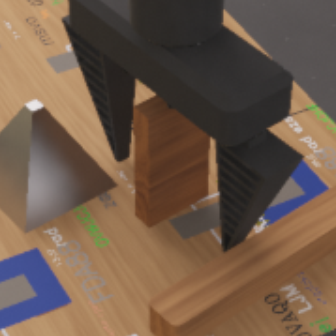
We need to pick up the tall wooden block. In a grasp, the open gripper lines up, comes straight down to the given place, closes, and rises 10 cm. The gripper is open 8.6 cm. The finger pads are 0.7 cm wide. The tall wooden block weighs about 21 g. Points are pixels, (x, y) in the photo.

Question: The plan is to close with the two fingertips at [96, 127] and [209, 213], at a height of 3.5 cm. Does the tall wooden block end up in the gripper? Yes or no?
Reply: Yes
